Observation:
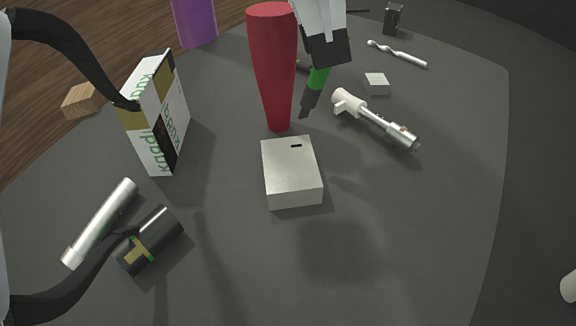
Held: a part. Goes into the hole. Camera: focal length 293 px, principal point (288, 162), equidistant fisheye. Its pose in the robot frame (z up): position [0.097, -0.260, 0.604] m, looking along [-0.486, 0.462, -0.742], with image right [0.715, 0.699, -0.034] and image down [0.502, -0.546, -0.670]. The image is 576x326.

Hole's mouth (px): (296, 145)
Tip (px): (302, 117)
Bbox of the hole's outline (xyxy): [291, 143, 301, 147]
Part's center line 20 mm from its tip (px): (310, 97)
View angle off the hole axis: 45 degrees
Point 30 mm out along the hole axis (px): (295, 115)
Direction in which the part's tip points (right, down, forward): [-0.22, 0.57, 0.79]
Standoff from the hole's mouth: 26.9 mm
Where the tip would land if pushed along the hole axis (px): (302, 144)
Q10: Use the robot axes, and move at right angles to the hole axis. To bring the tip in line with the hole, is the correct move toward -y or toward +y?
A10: -y
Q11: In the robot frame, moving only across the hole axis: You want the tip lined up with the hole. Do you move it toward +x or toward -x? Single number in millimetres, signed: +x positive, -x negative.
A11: -2.7
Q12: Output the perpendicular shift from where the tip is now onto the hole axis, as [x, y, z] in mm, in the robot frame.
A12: [-2.7, -4.0, 0.0]
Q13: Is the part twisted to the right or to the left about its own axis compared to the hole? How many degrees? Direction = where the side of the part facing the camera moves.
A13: Hard to tell from this view: somewhere between 8 degrees right and 43 degrees right. I'd look again from closer, or from another side.
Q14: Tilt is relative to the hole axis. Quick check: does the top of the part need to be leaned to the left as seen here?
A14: Yes.
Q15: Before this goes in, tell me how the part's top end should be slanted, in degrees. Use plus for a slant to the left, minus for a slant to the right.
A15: +15°
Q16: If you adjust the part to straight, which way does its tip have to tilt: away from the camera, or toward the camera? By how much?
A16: Toward the camera, 6 degrees
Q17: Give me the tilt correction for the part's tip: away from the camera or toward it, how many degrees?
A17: Toward the camera, 6°
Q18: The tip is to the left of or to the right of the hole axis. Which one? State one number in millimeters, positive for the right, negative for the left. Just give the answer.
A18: 4.7
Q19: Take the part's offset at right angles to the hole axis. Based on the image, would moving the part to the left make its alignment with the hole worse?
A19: No
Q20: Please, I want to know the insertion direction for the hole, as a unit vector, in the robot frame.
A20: [0.00, 0.00, -1.00]
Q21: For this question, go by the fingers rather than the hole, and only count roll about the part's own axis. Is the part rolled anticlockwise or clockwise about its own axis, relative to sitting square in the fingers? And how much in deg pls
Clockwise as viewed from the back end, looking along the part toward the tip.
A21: Can't tell exactly from this view: somewhere between 10 degrees anticlockwise and 44 degrees anticlockwise. A closer look or another angle would help.
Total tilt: 16 degrees
